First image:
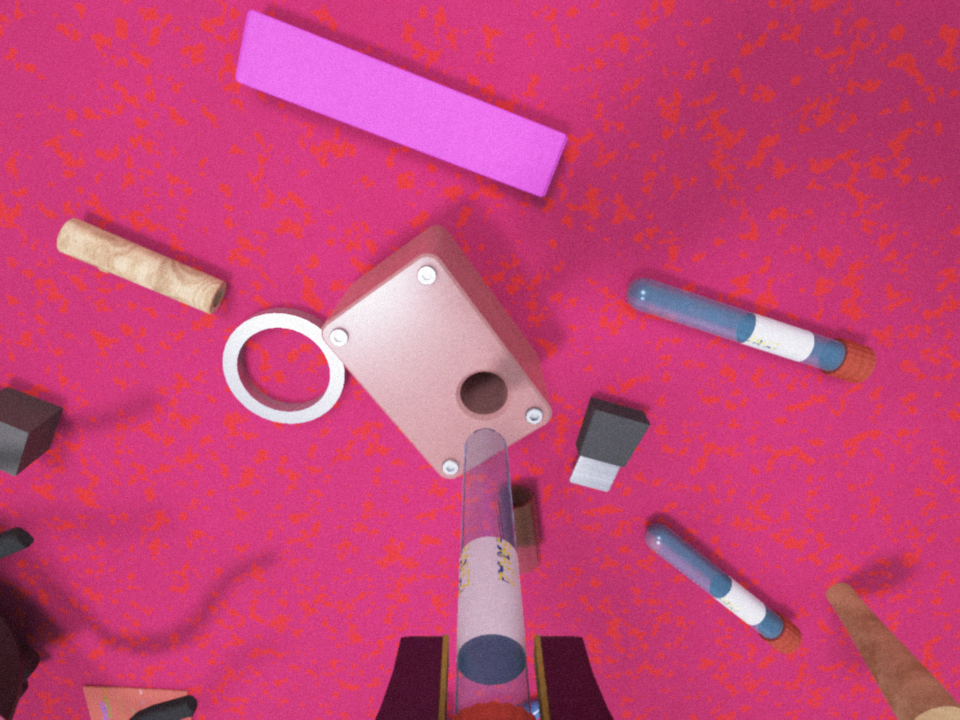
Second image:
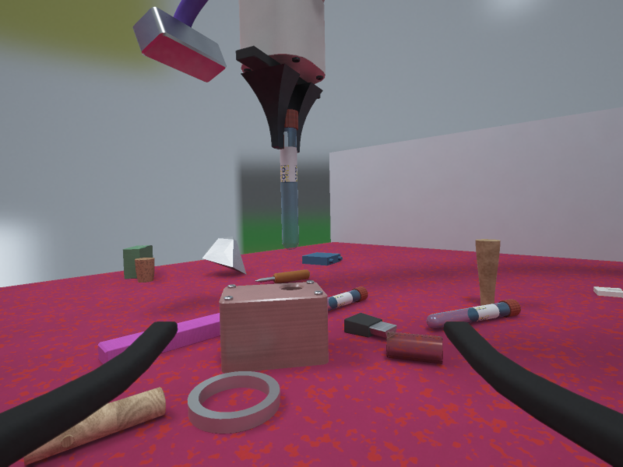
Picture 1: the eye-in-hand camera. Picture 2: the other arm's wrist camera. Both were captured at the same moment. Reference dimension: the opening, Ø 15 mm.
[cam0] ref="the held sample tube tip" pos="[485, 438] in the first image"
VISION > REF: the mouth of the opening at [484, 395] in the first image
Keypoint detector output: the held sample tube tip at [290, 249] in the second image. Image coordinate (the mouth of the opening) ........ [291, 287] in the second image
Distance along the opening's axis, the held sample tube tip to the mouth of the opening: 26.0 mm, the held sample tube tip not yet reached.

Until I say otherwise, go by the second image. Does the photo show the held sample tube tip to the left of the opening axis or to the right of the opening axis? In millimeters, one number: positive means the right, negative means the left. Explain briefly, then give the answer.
Tip at [290, 249], opening at [291, 287]
Gap along the axis ≈ 26.0 mm
Pushed straight in, it lands at [291, 287]
Its miss has a component of 0.0 px to the left
Scale that way ≈ 1.45 px/mm
Offset = 0.0 / 1.45 = 0.0 mm
Answer: 0.0

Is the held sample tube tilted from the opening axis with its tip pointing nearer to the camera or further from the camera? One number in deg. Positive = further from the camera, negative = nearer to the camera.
0
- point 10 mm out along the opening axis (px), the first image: [484, 410]
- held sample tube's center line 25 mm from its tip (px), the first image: [486, 495]
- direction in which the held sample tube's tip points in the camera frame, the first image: [0.00, -0.39, 0.92]
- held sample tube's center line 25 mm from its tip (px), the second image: [289, 213]
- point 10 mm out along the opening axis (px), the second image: [291, 272]
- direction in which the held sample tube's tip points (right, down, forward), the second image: [0.02, 1.00, 0.05]
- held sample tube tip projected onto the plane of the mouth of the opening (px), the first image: [484, 395]
